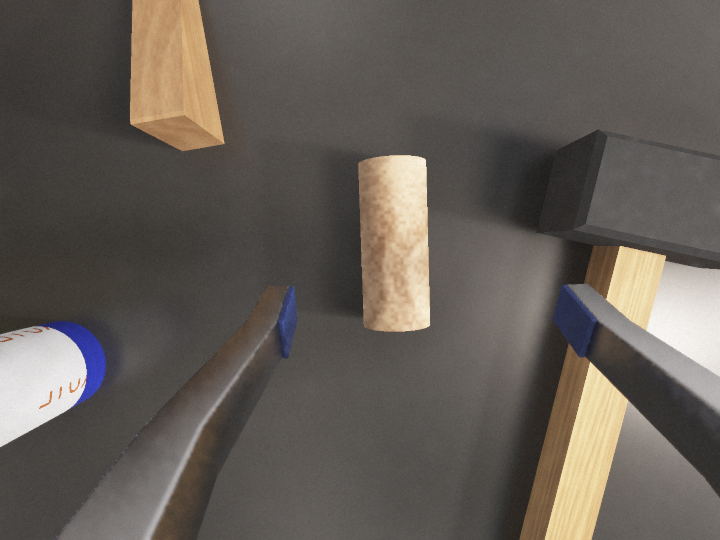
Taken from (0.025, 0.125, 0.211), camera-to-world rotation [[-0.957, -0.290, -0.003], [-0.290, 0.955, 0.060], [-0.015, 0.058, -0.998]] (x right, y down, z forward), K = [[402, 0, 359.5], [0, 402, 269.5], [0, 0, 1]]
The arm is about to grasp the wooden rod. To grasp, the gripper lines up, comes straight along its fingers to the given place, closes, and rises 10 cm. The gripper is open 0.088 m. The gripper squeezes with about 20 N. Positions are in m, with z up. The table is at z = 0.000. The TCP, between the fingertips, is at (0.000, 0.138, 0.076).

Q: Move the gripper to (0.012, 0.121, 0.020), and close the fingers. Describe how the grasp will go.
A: It's held firmly, and lifts cleanly.

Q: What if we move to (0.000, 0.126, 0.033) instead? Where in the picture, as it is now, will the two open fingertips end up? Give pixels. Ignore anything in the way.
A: (319, 265) and (518, 264)

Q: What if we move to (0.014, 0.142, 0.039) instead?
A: (277, 291) and (481, 289)

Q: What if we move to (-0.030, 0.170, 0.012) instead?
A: (356, 364) and (532, 363)

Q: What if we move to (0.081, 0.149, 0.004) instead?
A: (165, 260) and (334, 258)

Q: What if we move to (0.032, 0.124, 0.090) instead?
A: (200, 236) and (492, 234)

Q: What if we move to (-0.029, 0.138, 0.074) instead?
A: (378, 327) and (636, 326)

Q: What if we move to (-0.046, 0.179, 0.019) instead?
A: (382, 394) and (564, 393)

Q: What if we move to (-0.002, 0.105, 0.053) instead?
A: (333, 217) and (559, 215)
